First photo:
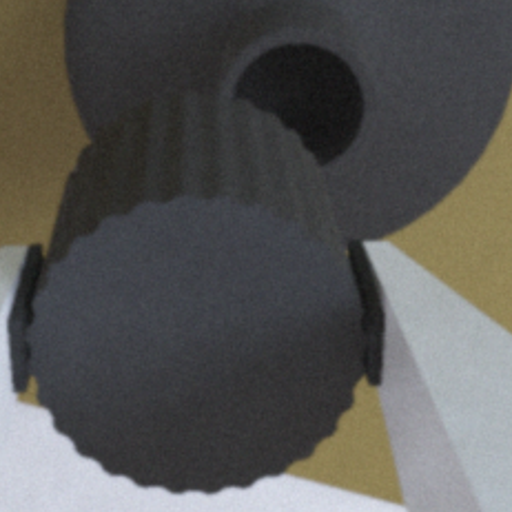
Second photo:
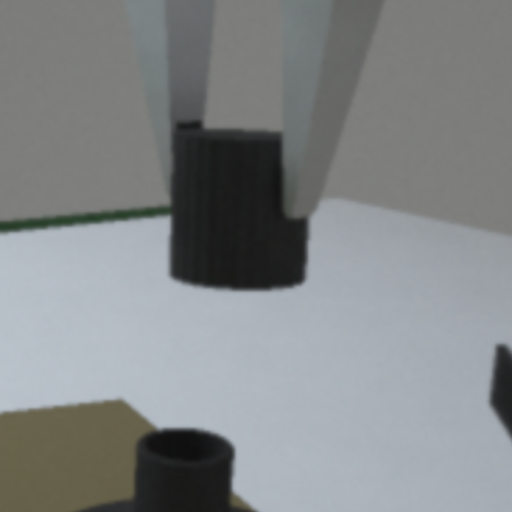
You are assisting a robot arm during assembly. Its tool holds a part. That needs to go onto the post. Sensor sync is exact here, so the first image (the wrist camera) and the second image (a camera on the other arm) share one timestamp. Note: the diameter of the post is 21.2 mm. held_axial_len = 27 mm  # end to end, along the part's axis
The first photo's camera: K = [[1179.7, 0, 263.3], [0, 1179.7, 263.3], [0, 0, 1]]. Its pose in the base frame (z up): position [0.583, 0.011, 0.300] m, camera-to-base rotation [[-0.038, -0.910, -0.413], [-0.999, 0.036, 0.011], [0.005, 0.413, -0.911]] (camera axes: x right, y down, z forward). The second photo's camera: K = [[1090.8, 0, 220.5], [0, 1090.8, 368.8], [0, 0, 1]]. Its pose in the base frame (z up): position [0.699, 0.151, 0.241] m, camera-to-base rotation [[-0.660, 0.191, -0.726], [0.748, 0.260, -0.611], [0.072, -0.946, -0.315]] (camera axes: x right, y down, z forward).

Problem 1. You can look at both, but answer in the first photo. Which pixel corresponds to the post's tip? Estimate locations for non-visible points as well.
(297,108)
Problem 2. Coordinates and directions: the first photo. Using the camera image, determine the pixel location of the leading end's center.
(196,221)
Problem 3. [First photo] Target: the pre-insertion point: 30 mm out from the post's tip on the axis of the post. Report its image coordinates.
(306,190)
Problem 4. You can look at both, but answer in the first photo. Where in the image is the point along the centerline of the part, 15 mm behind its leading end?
(197,286)
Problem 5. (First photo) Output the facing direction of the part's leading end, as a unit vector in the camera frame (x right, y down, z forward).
[-0.06, -0.41, 0.91]
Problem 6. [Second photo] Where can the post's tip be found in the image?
(185,445)
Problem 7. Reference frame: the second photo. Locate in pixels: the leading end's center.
(237,276)
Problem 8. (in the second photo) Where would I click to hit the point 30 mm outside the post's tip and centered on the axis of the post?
(194,309)
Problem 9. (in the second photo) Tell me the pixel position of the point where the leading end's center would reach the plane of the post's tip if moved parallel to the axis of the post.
(222,462)
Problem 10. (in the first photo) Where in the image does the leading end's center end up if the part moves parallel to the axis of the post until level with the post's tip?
(210,105)
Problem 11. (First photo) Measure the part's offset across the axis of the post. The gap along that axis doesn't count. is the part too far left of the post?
yes
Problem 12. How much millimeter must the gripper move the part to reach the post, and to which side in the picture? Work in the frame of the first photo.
11.3 mm to the right
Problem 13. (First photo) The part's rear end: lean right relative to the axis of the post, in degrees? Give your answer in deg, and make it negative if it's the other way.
3
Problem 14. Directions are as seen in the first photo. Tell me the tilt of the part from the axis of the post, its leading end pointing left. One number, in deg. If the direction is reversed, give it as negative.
3
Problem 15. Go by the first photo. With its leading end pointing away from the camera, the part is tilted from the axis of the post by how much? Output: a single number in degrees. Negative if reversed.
0
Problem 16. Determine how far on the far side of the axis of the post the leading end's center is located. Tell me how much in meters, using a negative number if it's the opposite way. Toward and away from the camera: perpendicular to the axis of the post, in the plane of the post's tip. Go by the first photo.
-0.0003
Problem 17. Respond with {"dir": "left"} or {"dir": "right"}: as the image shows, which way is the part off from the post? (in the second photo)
{"dir": "right"}
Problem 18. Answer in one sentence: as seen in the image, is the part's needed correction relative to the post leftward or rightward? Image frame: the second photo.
Its needed correction is leftward.
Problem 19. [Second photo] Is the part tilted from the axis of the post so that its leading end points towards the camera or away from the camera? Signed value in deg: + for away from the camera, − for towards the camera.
-2
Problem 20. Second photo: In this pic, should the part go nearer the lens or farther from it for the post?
Farther
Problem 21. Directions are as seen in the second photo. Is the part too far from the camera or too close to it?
Too close to the camera, by 8.0 mm.
